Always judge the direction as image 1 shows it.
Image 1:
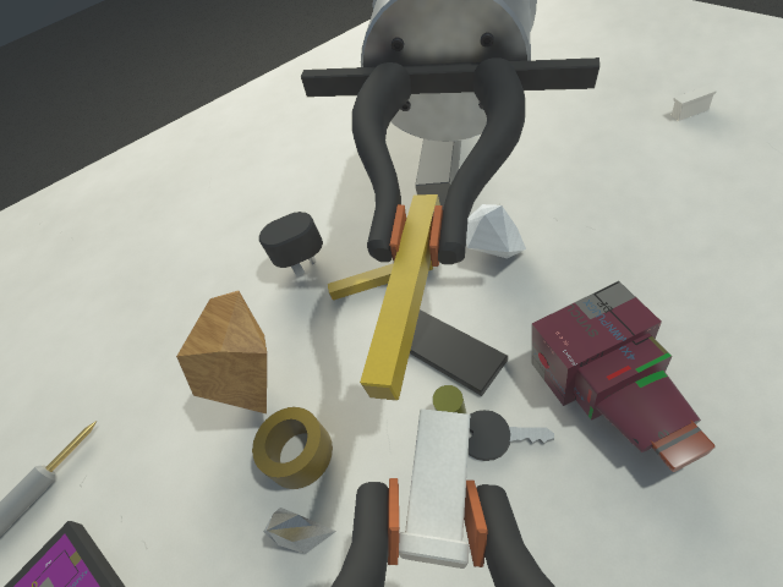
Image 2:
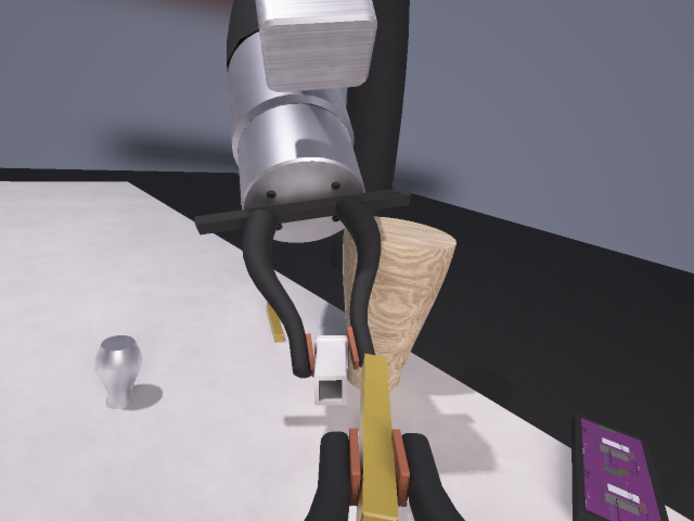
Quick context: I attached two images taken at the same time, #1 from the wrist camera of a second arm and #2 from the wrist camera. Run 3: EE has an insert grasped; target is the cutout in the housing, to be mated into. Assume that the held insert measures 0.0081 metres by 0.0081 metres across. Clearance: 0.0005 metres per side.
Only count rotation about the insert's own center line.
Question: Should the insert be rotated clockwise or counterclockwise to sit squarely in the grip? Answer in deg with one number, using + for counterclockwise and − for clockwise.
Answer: -8

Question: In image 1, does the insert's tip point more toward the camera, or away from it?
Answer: Toward

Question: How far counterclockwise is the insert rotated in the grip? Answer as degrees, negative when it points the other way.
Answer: 8
